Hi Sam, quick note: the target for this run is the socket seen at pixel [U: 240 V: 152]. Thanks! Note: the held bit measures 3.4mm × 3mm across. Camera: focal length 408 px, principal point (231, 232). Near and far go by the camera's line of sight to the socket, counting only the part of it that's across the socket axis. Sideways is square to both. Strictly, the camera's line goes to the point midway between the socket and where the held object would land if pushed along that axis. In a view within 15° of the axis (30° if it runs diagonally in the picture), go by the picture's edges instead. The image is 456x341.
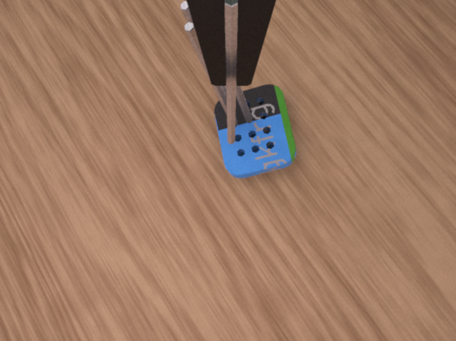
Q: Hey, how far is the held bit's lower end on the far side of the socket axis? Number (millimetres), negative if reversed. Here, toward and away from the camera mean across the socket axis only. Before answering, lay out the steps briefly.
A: Leading end at (231, 140), socket at (240, 152)
Gap along the axis ≈ 24.1 mm
Pushed straight in, it lands at (241, 160)
Its miss has a component of 6.9 px nearer to the camera
Scale that way ≈ 2.04 px/mm
Offset = 6.9 / 2.04 = 3.4 mm
So: -3.4

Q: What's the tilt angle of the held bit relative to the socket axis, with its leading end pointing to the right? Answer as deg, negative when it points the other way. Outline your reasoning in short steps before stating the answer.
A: Leading end at (231, 140)
50 mm back along its center line: (231, 66)
If it were straight, that would be at (195, 75)
The difference has a component of 35.8 px to the right
At about 3.59 px/mm, that's 35.8 / 3.59 = 10.0 mm
Its top leans asin(10.0 / 50) = 12° that way, so its leading end points to the left
So: -12

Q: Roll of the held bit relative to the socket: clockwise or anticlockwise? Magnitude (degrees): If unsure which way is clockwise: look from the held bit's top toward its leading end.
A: Unclear from this view: somewhere between 34 deg clockwise and 0 deg. A closer look or another angle would help.
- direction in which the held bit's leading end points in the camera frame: [0.00, 0.20, 0.98]
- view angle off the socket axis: 22 deg
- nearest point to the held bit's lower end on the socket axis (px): (230, 132)
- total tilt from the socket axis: 12 deg
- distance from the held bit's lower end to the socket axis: 3.6 mm
